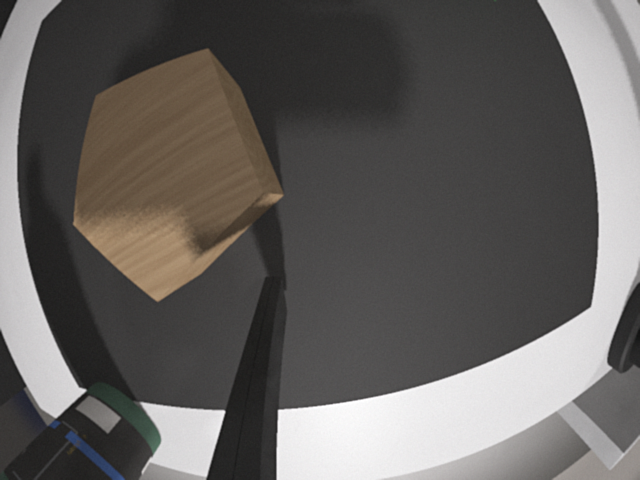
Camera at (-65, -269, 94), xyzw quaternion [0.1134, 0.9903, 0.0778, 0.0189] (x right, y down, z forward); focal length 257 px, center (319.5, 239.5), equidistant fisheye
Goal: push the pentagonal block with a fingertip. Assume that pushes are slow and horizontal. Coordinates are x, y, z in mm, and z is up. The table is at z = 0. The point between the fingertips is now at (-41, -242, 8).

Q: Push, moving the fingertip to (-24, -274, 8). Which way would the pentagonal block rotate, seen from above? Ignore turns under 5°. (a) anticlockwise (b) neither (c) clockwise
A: b
